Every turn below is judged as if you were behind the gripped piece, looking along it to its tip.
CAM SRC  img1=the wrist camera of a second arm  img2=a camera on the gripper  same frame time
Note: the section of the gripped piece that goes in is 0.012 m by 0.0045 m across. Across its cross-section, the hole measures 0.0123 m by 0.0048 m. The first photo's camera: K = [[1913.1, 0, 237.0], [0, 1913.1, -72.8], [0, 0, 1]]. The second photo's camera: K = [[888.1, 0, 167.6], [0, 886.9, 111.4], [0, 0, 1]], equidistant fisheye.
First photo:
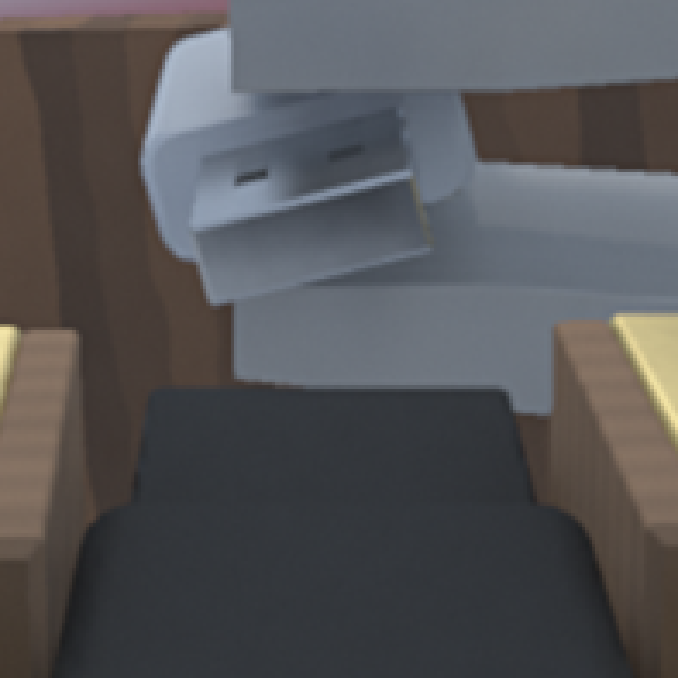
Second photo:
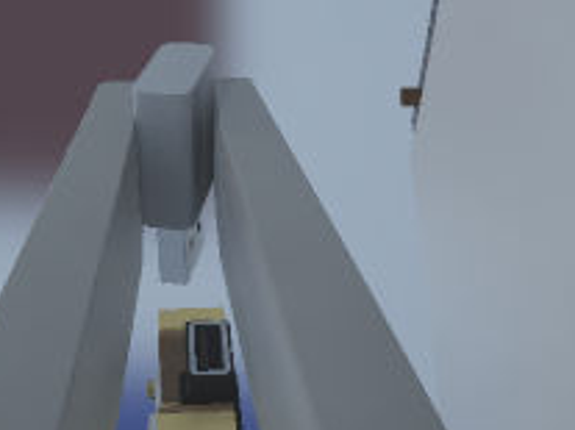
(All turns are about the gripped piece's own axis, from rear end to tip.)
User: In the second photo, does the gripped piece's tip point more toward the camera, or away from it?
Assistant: Away
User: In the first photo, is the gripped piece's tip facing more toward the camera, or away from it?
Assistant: Toward
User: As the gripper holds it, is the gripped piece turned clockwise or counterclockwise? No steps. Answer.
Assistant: Clockwise
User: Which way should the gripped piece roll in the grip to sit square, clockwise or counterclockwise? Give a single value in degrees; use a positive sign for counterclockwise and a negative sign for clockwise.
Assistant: 15
